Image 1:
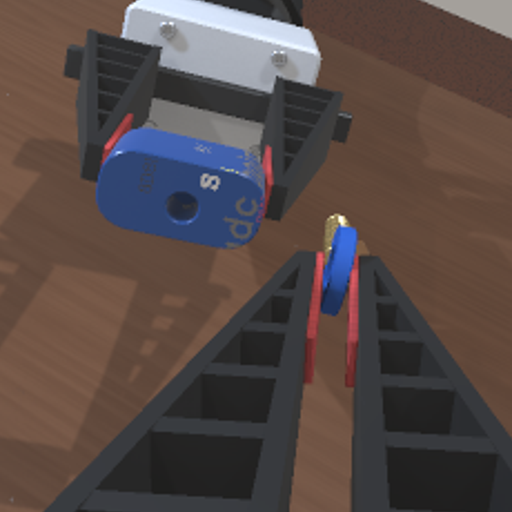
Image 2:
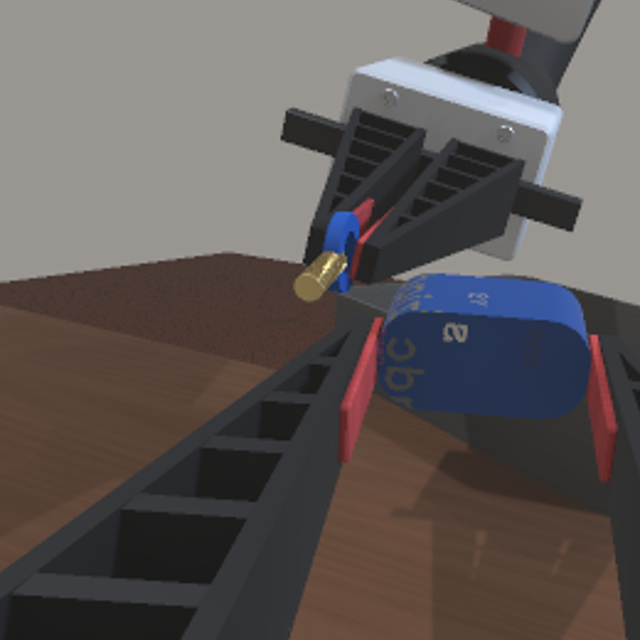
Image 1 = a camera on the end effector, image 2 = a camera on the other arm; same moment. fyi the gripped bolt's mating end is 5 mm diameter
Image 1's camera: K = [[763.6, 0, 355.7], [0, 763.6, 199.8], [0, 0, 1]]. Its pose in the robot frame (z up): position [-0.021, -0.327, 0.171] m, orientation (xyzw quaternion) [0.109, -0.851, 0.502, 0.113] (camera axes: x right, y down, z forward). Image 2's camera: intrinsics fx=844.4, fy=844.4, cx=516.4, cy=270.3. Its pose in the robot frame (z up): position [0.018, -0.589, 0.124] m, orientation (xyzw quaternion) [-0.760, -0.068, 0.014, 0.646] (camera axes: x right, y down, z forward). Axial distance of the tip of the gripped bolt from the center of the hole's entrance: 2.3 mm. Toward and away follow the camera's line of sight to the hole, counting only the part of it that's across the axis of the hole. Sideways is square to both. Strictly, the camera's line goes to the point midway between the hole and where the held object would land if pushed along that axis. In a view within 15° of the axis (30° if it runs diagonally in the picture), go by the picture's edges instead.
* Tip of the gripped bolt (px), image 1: (337, 226)
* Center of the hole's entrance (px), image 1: (182, 207)
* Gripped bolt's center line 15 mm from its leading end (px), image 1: (337, 257)
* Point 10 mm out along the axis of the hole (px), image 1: (176, 227)
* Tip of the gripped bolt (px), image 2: (307, 288)
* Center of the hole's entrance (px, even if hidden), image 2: (484, 329)
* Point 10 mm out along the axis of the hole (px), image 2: (486, 306)
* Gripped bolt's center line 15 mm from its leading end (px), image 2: (333, 260)
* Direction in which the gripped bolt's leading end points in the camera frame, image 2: [-0.08, 0.32, -0.94]
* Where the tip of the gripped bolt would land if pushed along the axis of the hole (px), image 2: (304, 293)
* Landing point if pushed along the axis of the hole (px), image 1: (336, 221)
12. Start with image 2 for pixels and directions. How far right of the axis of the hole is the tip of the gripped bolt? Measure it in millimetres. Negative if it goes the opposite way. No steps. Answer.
-30
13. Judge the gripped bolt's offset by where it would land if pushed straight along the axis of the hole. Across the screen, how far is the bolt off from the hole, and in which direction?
30 mm to the left
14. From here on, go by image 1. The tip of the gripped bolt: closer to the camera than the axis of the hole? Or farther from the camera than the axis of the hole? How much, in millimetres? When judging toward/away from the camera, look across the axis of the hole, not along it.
2 mm farther
